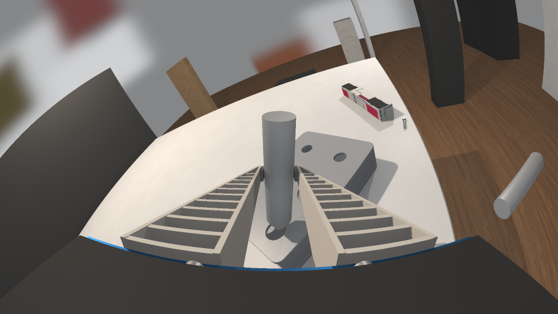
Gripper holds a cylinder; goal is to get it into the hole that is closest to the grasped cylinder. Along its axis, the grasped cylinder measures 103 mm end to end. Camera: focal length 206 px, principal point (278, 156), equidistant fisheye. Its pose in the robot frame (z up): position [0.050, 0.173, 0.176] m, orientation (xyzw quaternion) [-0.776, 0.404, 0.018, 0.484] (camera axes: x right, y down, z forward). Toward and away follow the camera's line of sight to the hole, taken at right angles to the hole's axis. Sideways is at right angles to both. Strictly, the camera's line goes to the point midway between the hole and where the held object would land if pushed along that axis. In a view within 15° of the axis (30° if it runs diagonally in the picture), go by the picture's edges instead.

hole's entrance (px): (275, 230)
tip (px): (279, 227)
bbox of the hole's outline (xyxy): [265, 220, 286, 240]
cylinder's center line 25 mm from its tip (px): (279, 207)
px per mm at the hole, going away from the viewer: 0.8
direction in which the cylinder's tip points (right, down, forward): [0.00, 0.87, 0.50]
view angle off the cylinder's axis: 41 degrees
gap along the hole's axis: 3.2 mm
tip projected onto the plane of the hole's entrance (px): (280, 229)
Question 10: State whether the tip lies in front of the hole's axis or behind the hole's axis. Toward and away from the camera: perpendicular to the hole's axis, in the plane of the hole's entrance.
in front
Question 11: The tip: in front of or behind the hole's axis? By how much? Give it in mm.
in front, 2.7 mm
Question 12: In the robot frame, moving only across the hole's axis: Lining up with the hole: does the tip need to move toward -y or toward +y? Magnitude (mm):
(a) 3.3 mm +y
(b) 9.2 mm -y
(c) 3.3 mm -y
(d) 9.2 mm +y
a
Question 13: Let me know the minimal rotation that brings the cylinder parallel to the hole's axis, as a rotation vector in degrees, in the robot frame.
[-12, -22, 0]
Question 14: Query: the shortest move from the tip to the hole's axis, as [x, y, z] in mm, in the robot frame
[-3.5, 3.3, 0.0]
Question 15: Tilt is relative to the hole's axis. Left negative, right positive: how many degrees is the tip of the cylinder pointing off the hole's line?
-24°
